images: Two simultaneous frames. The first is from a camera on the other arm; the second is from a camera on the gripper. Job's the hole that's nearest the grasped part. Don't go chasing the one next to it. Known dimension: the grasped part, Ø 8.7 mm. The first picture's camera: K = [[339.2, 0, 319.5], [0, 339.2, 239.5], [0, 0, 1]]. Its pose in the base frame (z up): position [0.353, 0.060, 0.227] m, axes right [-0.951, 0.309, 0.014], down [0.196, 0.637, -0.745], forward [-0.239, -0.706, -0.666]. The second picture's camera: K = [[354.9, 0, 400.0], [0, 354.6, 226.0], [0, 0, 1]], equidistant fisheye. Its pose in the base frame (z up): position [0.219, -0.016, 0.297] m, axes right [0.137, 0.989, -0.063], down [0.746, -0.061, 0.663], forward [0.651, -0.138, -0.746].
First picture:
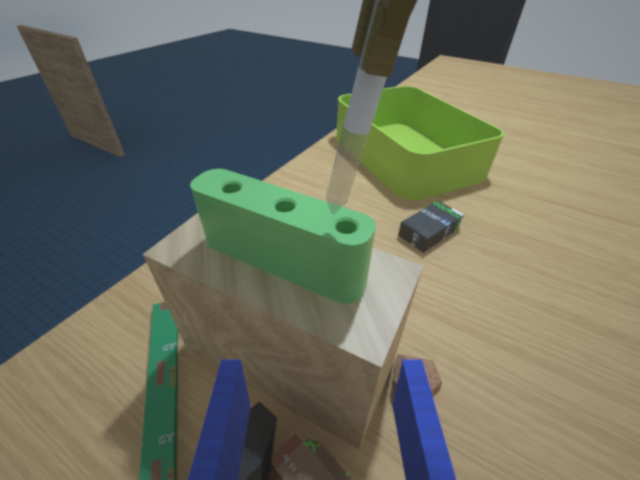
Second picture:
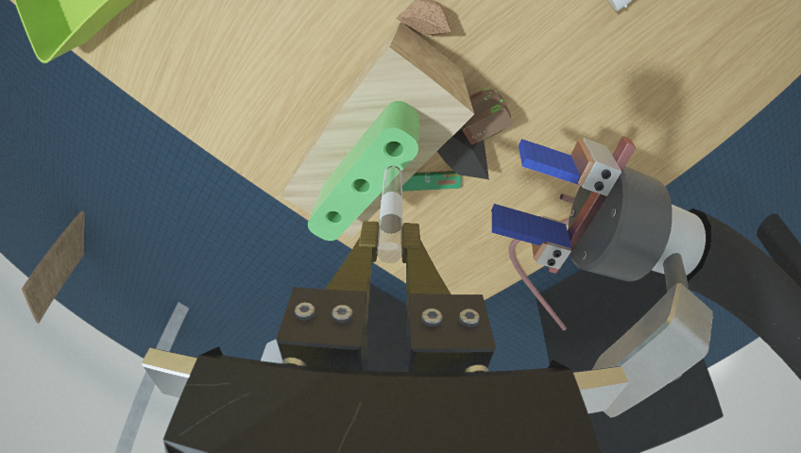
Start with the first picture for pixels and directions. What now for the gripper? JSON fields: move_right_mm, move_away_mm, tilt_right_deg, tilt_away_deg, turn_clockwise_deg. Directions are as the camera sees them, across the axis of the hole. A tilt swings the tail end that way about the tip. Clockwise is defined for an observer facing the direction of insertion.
{"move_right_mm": 5.9, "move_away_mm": 1.7, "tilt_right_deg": -10, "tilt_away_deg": 1, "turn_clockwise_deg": 0}
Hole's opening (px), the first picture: (346, 225)
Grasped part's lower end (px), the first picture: (332, 212)
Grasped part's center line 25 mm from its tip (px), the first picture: (348, 158)
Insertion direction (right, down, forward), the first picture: [-0.01, 0.75, 0.67]
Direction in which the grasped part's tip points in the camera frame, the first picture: [-0.19, 0.71, 0.68]
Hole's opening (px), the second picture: (394, 150)
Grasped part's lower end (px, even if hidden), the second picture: (393, 167)
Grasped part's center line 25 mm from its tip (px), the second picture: (392, 189)
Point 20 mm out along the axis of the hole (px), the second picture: (390, 170)
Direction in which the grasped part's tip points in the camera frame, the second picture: [0.00, -0.53, 0.85]
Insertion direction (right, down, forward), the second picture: [0.06, -0.66, 0.75]
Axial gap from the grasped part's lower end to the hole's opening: 7.5 mm
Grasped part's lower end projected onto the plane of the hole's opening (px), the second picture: (394, 160)
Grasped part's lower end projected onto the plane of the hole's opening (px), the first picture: (331, 227)
